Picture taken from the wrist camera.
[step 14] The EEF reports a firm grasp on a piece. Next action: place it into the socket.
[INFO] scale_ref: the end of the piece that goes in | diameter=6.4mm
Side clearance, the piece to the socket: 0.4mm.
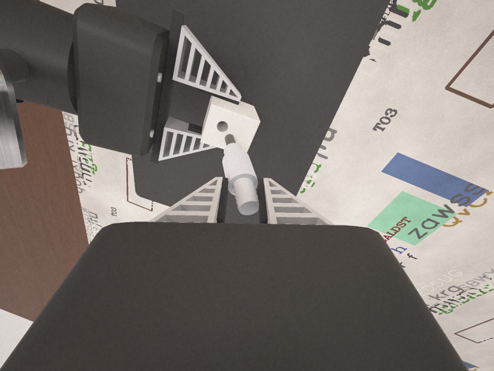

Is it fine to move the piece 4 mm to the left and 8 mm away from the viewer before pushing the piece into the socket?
Not yet. That move goes the wrong way. Swing the piece's back end 6° to the left and 7° toward the viewer, pivoting on its tip. Shift the piece 4 mm to the left and 8 mm toward the viewer. Then slide it straight in.
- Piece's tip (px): [229, 138]
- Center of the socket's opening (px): [222, 126]
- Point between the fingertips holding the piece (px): [243, 184]
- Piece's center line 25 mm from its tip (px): [236, 161]
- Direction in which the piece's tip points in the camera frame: [-0.21, -0.69, 0.69]
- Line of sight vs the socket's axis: 22°
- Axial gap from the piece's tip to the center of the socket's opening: 1 mm
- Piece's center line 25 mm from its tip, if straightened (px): [231, 157]
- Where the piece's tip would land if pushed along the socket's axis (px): [229, 137]
